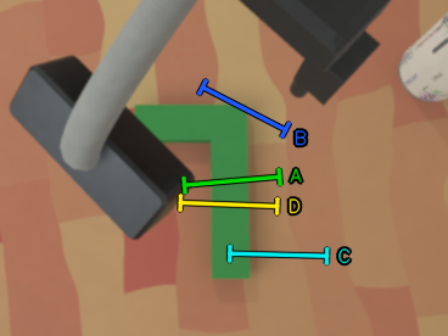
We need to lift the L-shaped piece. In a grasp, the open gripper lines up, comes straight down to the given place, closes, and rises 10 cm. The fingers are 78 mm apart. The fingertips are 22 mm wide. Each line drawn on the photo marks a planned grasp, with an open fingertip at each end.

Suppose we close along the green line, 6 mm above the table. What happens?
It's held firmly, and lifts cleanly.
